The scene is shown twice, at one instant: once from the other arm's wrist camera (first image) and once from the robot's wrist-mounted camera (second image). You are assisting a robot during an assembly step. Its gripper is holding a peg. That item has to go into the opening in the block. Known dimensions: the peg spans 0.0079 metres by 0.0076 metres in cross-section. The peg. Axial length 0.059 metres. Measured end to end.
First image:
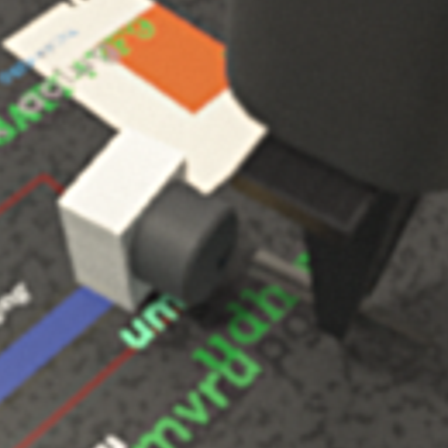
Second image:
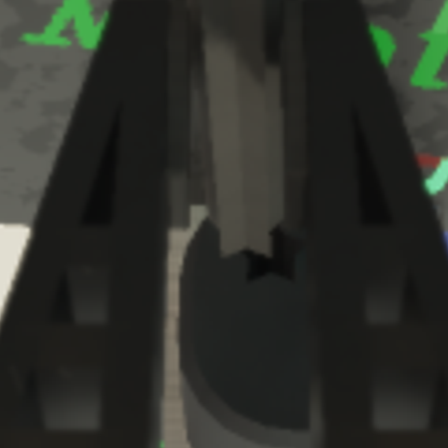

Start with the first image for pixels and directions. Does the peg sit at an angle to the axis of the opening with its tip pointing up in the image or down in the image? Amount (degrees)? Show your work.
Tip at [255, 261]
50 mm back along its center line: [406, 333]
If it were straight, that would be at [404, 336]
The difference has a component of 3.8 px up in the image
At about 3.49 px/mm, that's 3.8 / 3.49 = 1.1 mm
Its rear end leans asin(1.1 / 50) = 1° that way, so its tip points down in the image
Answer: Down, 1°

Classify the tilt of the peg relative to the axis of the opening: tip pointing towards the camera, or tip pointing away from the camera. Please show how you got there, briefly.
If it were straight, the peg would be seen about 73° from end-on
It's seen about 75° from end-on
Its rear end leans 75 - 73 = 2° away from the camera, so its tip points towards the camera
Answer: Towards
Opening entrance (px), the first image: [224, 258]
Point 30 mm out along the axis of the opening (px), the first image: [310, 303]
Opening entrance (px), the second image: [271, 251]
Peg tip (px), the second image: [245, 228]
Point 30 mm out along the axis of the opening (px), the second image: [277, 96]
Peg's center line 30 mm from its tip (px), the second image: [236, 54]
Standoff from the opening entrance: 9.2 mm
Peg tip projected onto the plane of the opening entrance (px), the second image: [245, 270]
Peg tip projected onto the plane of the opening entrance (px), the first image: [228, 248]

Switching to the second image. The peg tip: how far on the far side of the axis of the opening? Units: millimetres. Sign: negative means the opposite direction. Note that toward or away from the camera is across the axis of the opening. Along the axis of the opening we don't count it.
-2.3

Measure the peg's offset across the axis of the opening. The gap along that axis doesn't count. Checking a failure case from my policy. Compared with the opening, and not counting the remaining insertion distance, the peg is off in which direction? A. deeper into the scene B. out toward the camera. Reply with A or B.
B
